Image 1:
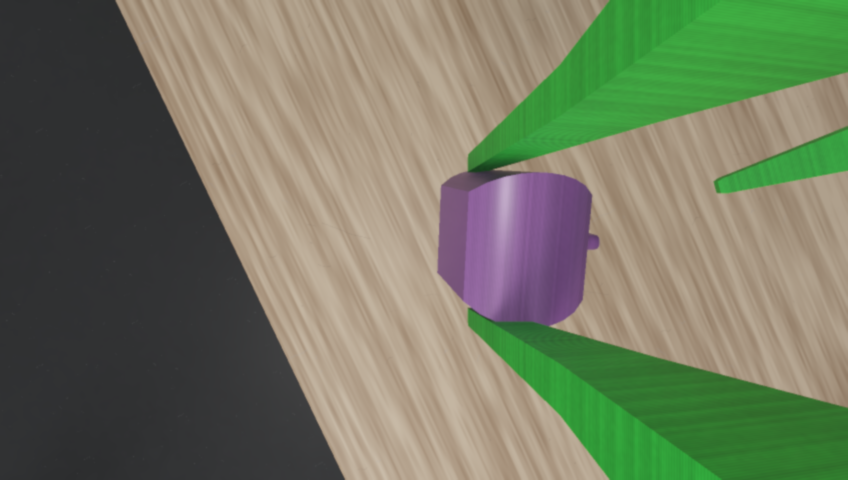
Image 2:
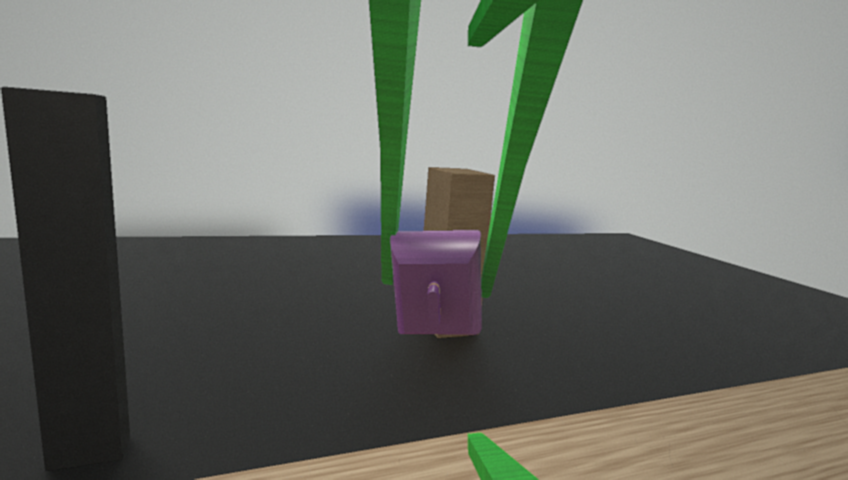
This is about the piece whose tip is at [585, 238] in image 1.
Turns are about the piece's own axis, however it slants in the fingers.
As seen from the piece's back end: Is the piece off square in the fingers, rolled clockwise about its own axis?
Yes
